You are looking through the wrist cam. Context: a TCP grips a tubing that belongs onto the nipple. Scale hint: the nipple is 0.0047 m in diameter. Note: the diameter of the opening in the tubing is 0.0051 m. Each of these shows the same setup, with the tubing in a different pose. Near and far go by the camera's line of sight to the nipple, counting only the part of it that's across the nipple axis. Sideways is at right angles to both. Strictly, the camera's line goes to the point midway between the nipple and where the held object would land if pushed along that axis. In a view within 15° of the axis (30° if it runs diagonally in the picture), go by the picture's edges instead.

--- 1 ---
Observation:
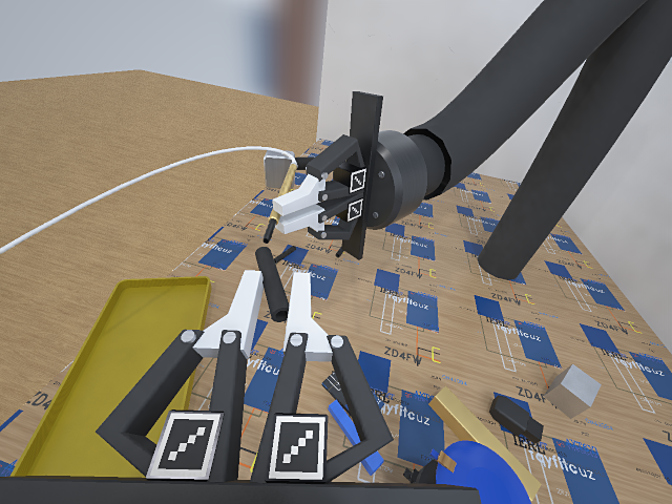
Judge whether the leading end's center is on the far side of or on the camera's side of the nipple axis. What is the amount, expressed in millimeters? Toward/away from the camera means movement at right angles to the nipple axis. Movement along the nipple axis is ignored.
camera's side, 1.2 mm
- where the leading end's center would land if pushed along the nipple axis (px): (267, 239)
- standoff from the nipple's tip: 12.3 mm

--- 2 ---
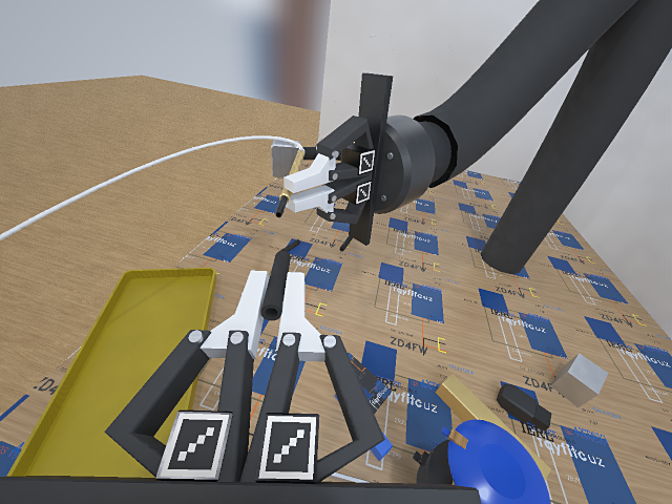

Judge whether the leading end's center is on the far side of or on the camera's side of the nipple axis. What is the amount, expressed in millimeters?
far side, 12.1 mm

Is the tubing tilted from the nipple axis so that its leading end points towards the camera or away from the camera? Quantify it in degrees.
away, 8 degrees
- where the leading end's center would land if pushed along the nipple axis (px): (288, 236)
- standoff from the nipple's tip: 21.3 mm

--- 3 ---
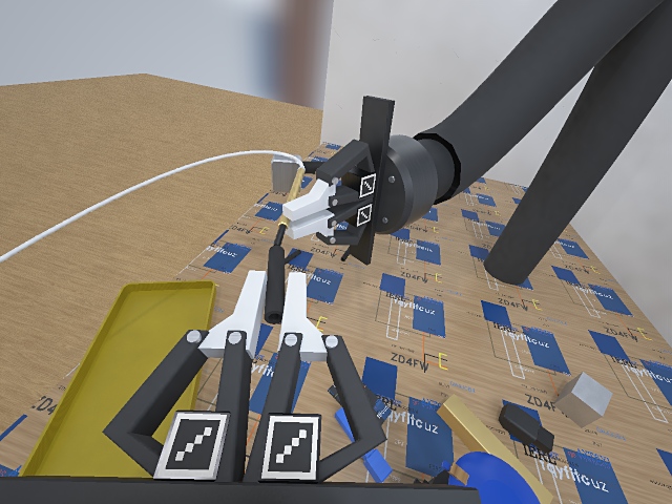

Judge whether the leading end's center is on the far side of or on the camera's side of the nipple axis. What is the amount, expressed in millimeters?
camera's side, 2.6 mm
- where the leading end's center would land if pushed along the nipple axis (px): (279, 243)
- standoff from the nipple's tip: 7.1 mm

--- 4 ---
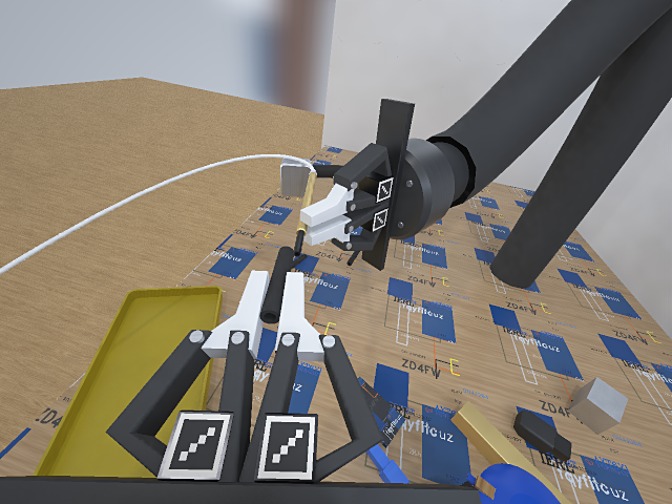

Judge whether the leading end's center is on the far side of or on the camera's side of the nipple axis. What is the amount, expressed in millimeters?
0.0 mm

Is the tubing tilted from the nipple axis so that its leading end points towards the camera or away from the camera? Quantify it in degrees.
0 degrees
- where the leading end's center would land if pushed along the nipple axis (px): (286, 251)
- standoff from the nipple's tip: 0.4 mm

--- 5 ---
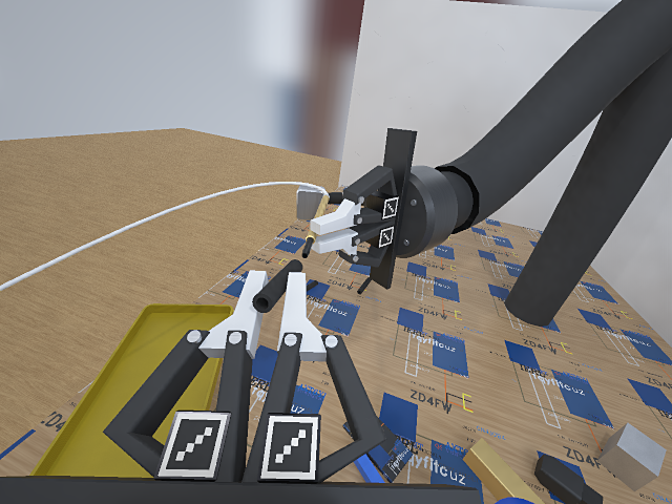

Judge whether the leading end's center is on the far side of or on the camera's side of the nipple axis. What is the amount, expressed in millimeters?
far side, 1.6 mm

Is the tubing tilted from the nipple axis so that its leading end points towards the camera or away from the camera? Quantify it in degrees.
away, 8 degrees
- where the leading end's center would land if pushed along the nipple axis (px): (299, 256)
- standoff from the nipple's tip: 12.1 mm

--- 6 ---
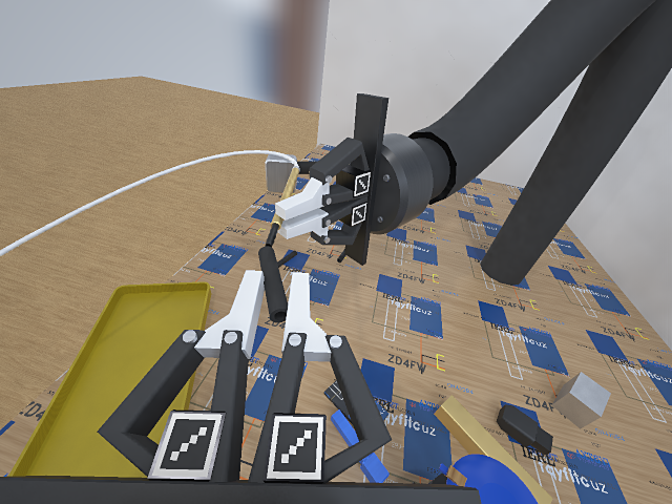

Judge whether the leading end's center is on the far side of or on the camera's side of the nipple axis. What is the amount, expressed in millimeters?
far side, 0.1 mm
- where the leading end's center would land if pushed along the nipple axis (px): (268, 246)
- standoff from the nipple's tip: 5.6 mm

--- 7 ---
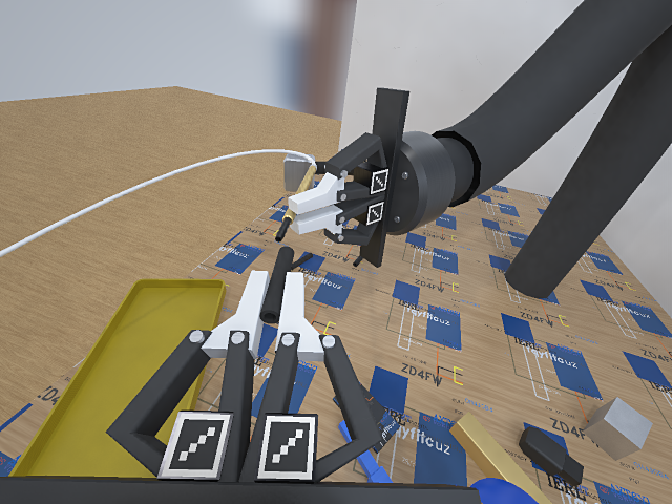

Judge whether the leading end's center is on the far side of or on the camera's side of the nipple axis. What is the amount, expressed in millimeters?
far side, 4.0 mm
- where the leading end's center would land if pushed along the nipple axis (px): (287, 249)
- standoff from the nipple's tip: 2.3 mm

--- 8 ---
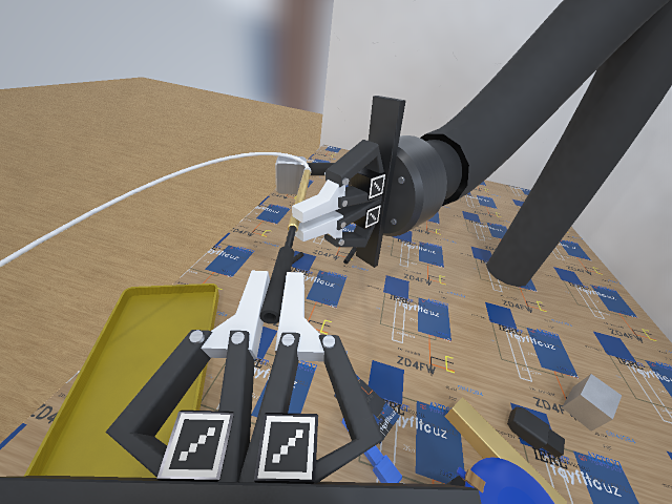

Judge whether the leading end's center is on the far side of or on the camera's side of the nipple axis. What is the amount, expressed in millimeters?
0.0 mm

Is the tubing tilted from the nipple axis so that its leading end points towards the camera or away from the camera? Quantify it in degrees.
0 degrees
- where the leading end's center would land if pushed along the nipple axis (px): (287, 249)
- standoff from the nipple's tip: 3.1 mm
